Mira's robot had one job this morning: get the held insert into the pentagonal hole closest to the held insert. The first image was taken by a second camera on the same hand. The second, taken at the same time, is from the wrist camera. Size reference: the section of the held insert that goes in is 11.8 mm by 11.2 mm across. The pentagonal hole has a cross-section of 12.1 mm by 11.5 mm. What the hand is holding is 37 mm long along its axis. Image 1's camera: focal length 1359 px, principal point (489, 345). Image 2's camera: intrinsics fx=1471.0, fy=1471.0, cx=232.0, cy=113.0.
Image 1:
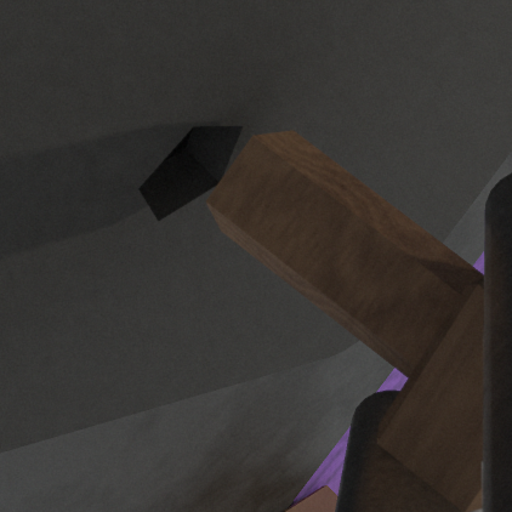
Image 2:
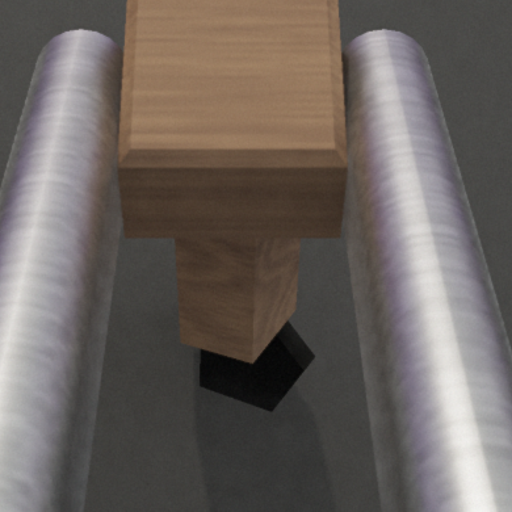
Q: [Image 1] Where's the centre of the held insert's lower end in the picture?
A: (249, 177)
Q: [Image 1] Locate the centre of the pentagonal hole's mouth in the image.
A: (191, 169)
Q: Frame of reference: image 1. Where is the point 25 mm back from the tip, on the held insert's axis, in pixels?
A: (457, 338)
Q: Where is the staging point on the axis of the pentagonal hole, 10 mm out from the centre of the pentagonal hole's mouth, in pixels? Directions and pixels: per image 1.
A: (262, 241)
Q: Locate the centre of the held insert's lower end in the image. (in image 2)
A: (232, 309)
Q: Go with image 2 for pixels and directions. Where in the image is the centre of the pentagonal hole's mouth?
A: (252, 353)
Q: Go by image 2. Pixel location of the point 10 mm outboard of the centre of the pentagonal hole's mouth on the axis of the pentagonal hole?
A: (262, 309)
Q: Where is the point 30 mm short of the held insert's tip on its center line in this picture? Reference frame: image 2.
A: (232, 122)
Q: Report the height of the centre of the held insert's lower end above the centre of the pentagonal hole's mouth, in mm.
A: 4 mm
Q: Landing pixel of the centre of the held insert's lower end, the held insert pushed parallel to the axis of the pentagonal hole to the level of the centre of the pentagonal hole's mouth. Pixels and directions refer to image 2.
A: (228, 327)
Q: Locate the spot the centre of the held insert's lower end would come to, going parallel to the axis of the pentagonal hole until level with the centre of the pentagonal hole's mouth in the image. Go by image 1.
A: (221, 149)
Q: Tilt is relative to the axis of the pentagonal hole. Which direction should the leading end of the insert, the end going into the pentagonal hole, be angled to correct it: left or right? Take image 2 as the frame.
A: left
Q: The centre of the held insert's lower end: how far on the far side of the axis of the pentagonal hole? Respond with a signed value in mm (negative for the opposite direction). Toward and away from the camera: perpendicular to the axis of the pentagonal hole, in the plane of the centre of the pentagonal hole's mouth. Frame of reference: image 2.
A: 2
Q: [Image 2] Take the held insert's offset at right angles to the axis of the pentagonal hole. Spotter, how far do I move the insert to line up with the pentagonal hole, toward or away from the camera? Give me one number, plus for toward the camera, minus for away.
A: +2 mm
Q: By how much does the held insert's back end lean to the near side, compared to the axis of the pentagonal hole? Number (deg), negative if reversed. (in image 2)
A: -3.7
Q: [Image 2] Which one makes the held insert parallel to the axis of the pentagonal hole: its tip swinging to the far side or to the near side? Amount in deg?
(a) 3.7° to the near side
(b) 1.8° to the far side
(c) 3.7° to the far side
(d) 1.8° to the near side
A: c
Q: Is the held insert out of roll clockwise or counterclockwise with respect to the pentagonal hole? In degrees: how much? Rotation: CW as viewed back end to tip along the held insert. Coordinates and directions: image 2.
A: Counterclockwise, 0.5°
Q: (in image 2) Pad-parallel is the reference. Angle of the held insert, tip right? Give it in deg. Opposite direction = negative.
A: 0.0
